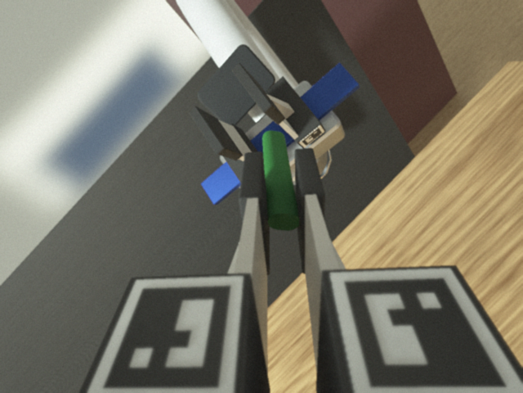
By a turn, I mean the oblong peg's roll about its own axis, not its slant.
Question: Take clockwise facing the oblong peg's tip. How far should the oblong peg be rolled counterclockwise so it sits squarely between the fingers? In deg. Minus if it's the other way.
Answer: -15

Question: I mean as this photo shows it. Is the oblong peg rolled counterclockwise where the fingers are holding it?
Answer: no

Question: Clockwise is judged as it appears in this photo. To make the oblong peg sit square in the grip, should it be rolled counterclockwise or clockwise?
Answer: counterclockwise
